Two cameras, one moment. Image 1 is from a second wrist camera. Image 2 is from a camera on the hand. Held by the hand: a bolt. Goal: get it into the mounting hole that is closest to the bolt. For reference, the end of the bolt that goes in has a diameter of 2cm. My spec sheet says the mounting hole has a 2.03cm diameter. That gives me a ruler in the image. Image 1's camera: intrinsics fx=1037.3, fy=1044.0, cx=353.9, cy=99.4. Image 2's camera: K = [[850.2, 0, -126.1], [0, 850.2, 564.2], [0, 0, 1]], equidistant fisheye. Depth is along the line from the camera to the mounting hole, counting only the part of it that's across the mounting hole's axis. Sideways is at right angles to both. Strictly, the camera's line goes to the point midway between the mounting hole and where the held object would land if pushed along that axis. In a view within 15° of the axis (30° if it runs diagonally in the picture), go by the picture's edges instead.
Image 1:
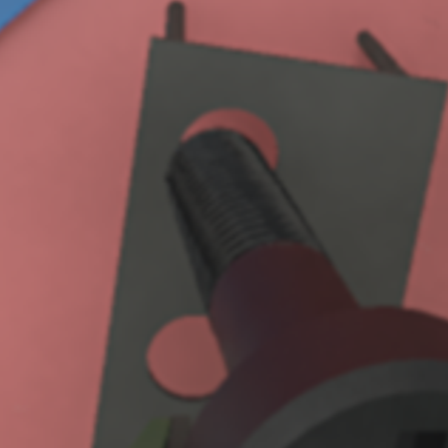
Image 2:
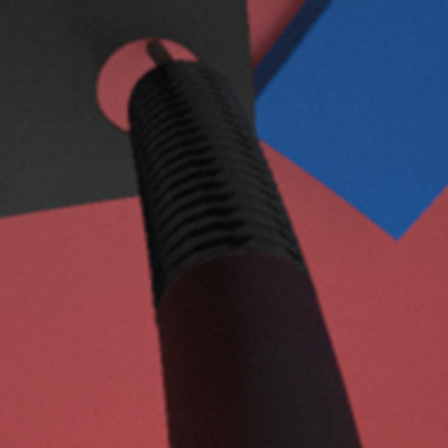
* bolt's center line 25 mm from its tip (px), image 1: x=237, y=220
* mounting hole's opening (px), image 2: x=153, y=90
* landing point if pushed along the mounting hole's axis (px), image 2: x=168, y=87
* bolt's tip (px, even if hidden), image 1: x=215, y=174
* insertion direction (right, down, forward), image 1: [-0.16, -0.25, 0.95]
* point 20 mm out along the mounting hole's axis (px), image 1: x=233, y=190
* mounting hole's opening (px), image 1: x=228, y=157
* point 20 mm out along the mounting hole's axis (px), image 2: x=178, y=134
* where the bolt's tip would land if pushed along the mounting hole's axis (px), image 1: x=214, y=156
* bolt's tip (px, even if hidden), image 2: x=183, y=109
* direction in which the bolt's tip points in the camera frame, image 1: [-0.27, -0.25, 0.93]
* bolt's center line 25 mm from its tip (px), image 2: x=203, y=178
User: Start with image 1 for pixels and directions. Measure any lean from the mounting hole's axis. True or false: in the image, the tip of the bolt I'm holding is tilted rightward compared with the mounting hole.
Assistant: False
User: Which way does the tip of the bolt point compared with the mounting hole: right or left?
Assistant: Left
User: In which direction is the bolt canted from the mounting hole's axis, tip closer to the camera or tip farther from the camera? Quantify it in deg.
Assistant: 1 deg closer
